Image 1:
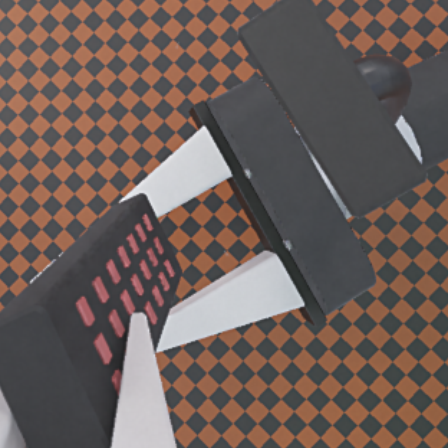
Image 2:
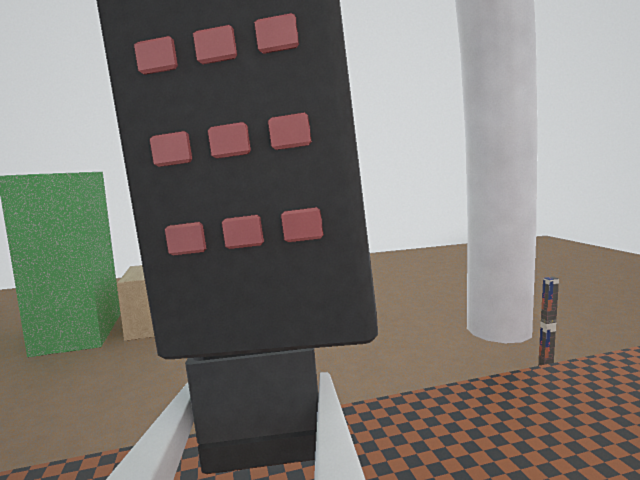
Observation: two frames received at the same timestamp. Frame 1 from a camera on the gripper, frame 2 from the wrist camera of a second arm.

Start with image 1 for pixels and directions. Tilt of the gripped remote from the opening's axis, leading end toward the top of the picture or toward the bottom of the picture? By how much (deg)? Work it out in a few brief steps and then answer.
Leading end at [146, 240]
50 mm back along its center line: [114, 292]
If it were straight, that would be at [121, 277]
The difference has a component of 14.5 px toward the bottom of the picture
At about 3.84 px/mm, that's 14.5 / 3.84 = 3.8 mm
Its rear end leans asin(3.8 / 50) = 4° that way, so its leading end points toward the top of the picture
Final answer: Up, 4 deg
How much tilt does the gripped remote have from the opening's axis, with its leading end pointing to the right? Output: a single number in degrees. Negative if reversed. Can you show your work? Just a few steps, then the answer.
Leading end at [146, 240]
50 mm back along its center line: [114, 292]
If it were straight, that would be at [121, 277]
The difference has a component of 7.1 px to the left
At about 3.75 px/mm, that's 7.1 / 3.75 = 1.9 mm
Its rear end leans asin(1.9 / 50) = 2° that way, so its leading end points to the right
Final answer: 2
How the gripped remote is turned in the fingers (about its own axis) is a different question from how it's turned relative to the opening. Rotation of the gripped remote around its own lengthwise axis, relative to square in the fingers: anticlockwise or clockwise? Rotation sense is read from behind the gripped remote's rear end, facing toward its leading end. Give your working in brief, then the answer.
Across its leading end, its midline runs from [127, 200] to [165, 280]
Square in the fingers, that would run from [144, 196] to [149, 283]
So it's rolled about 22° anticlockwise
Final answer: Anticlockwise
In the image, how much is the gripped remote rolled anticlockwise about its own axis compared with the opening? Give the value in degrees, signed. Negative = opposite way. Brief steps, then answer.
Across its leading end, its midline runs from [127, 200] to [165, 280]
Matched to the opening, that would run from [121, 204] to [172, 276]
So it's rolled about 11° clockwise
Final answer: -11
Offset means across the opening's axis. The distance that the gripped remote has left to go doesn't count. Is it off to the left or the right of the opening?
right
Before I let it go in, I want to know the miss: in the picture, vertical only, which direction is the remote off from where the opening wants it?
Up
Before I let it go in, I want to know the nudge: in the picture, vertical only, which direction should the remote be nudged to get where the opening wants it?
Down
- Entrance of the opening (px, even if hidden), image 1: [54, 335]
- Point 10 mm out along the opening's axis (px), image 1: [46, 344]
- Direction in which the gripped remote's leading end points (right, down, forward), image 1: [0.12, -0.05, 0.99]
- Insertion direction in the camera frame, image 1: [0.08, 0.03, 1.00]
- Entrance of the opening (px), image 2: [252, 343]
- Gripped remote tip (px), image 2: [273, 335]
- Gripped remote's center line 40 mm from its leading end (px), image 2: [235, 69]
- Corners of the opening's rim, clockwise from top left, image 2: [202, 338], [306, 327], [309, 348], [190, 361]
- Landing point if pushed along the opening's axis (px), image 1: [155, 227]
